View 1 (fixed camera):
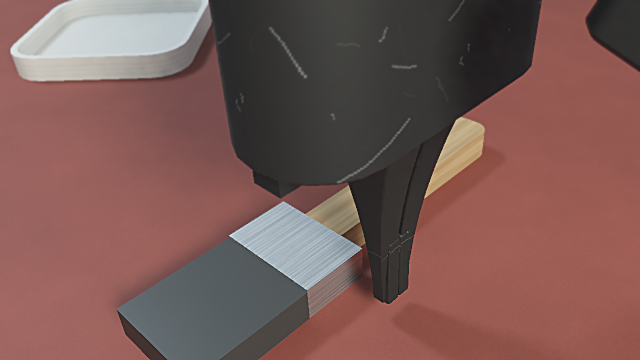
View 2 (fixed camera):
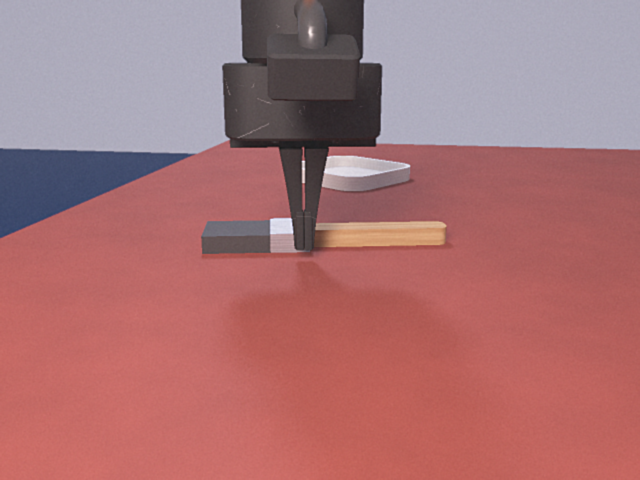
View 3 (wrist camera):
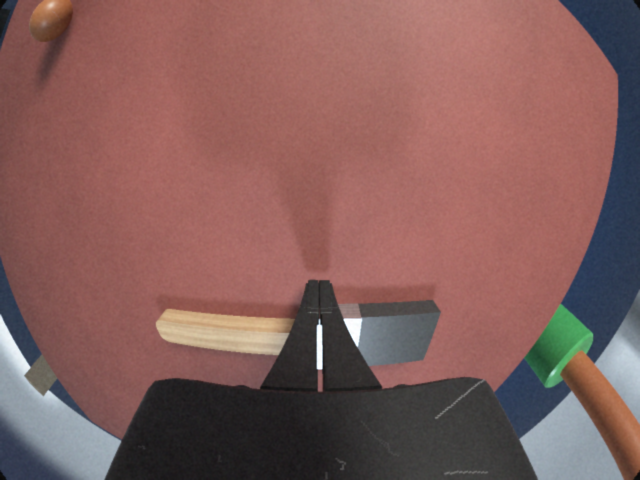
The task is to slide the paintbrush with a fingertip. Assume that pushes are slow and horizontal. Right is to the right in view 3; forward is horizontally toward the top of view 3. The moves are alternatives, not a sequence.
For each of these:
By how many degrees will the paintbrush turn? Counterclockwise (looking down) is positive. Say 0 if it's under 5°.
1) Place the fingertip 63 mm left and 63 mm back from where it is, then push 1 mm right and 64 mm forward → -28
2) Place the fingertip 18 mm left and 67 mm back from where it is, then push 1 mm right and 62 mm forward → -31
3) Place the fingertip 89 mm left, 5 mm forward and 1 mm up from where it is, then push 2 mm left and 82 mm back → 26
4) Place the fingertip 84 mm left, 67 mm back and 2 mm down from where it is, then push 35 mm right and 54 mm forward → -23
